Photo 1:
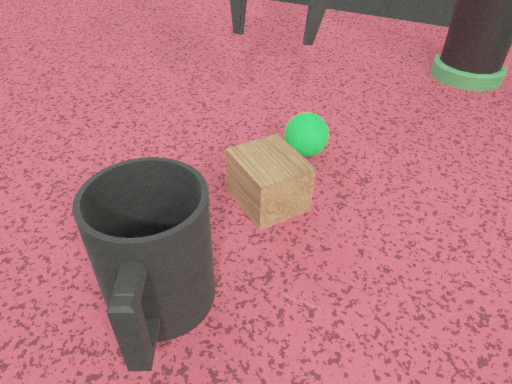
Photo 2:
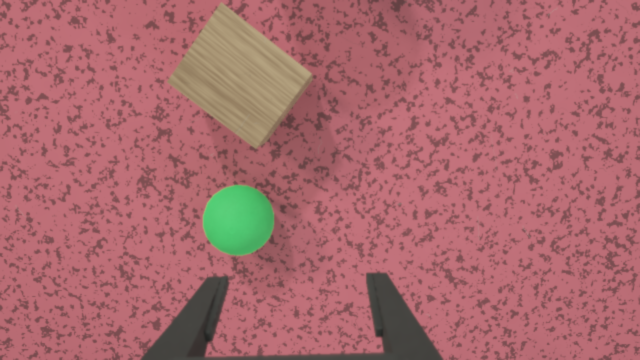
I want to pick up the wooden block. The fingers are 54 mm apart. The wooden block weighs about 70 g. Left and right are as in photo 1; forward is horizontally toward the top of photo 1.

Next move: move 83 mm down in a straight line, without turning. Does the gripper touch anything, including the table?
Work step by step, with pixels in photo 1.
Path of the gripper's tip: [272, 39] to [268, 125]
Height above the table: 105 mm to 22 mm
After 64 mm, a finger hits the ball at [303, 113].
Answer: Yes
